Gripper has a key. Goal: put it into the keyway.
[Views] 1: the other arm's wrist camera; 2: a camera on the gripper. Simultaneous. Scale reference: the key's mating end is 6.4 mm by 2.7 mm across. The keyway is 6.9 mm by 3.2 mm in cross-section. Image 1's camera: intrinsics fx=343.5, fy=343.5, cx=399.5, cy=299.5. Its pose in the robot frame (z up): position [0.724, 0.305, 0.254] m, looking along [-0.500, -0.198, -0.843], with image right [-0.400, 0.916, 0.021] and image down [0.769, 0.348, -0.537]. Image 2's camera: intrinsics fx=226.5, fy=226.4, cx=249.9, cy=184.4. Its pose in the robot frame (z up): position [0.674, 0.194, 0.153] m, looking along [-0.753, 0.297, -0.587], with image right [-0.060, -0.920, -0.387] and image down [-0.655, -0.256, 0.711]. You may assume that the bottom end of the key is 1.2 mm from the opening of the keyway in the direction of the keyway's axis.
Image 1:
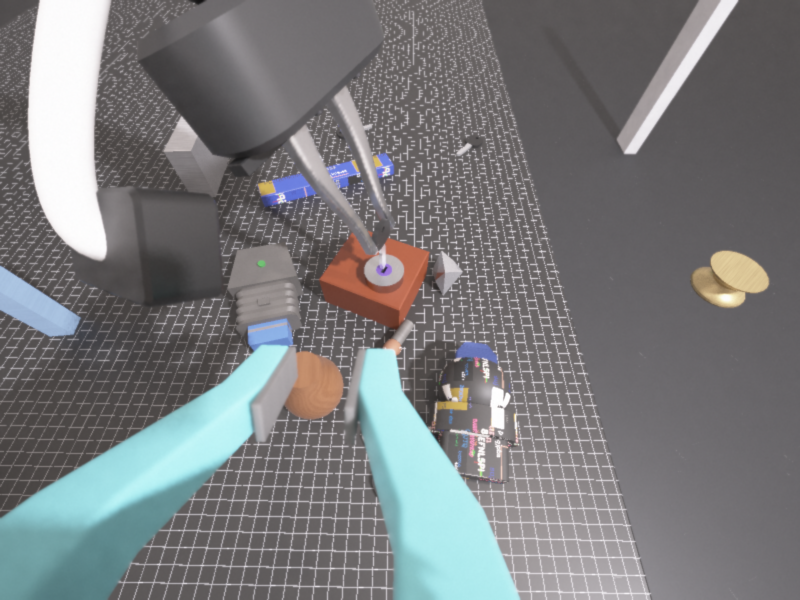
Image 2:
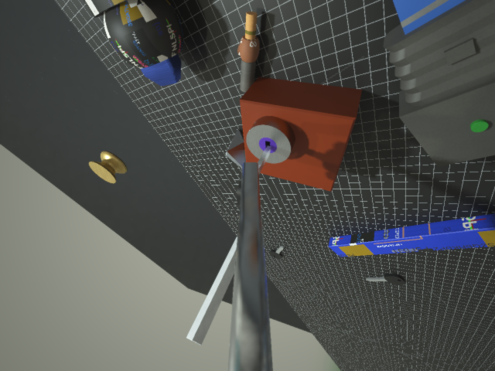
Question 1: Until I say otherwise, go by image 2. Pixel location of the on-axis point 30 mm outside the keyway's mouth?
(249, 177)
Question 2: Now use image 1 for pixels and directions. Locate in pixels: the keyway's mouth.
(384, 269)
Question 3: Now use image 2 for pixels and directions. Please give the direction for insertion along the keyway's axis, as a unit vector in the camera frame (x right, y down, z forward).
[0.39, -0.71, 0.59]
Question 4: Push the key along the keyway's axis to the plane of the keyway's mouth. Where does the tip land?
(270, 146)
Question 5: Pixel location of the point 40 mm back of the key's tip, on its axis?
(244, 193)
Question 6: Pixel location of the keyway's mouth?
(267, 145)
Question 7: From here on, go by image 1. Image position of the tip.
(382, 268)
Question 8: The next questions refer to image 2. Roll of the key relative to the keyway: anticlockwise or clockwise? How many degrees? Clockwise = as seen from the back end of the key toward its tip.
Unclear from this view: probably between 19 degrees clockwise and 12 degrees anticlockwise. A closer look or another angle would help.
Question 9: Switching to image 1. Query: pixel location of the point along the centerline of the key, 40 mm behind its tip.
(380, 230)
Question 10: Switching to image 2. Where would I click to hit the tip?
(269, 147)
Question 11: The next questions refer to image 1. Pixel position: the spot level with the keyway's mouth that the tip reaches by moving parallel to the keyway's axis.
(382, 268)
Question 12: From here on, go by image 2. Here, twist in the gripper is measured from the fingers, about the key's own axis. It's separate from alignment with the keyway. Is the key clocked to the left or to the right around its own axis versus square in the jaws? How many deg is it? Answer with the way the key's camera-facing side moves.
Unclear from this view: probably between 18 degrees left and 13 degrees right. I'd look again from closer, or from another side.
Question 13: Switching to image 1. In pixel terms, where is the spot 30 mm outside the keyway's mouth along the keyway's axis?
(383, 243)
